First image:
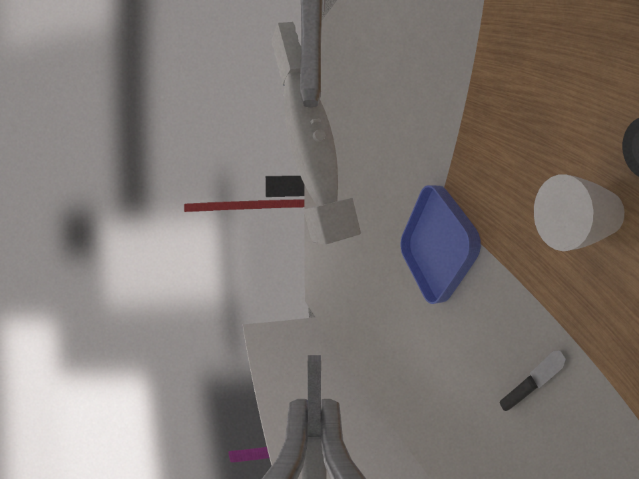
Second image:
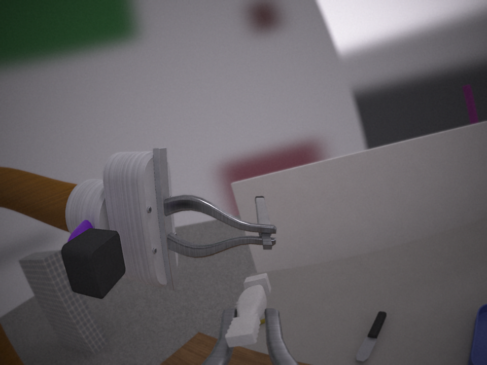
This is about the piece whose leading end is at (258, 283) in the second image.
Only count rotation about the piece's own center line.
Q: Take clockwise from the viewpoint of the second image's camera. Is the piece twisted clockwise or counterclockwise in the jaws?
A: Counterclockwise
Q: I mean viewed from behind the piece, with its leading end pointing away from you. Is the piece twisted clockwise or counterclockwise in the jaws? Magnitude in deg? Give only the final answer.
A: 16.0° counterclockwise
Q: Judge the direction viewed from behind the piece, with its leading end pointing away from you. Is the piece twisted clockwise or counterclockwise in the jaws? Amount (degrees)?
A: 16.0° counterclockwise
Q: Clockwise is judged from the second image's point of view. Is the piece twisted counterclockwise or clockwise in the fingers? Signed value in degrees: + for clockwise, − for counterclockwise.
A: -16.0
